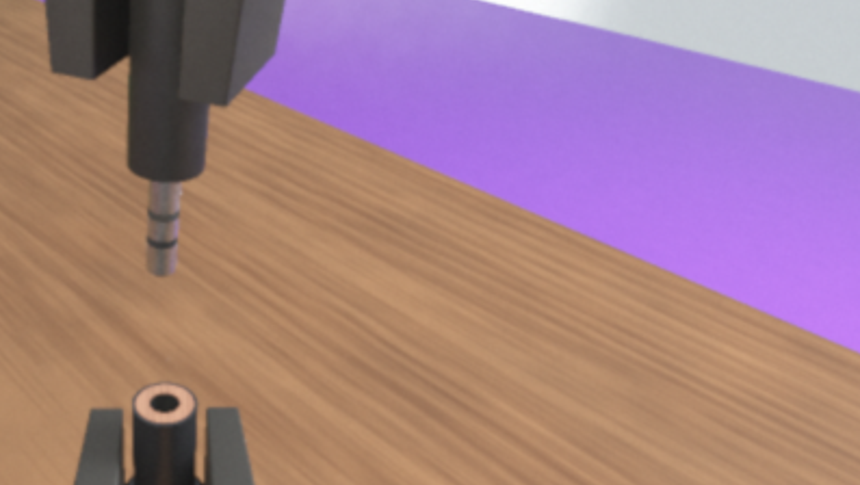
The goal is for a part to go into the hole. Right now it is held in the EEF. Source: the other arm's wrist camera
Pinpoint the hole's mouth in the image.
[164, 403]
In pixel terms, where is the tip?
[160, 271]
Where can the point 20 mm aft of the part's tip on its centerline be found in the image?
[168, 113]
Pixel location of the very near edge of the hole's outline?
[164, 413]
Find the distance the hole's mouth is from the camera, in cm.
10.6 cm
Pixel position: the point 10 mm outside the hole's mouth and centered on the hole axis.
[165, 339]
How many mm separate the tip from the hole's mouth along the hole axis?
20.9 mm
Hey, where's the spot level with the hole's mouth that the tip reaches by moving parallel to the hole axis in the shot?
[160, 413]
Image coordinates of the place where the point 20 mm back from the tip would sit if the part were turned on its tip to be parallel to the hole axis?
[160, 107]
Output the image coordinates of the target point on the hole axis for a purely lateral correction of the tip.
[165, 263]
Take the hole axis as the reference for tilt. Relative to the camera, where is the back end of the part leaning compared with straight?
Toward the camera
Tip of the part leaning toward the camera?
No
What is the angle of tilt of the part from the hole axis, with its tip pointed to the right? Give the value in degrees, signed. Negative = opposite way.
-2
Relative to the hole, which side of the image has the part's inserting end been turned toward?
Left
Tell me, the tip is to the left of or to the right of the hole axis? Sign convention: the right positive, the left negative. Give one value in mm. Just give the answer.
-0.6
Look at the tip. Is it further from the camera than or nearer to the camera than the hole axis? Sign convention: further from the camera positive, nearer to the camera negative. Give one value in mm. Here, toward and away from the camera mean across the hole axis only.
-1.9
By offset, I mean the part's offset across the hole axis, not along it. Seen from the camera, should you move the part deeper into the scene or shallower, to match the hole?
Deeper
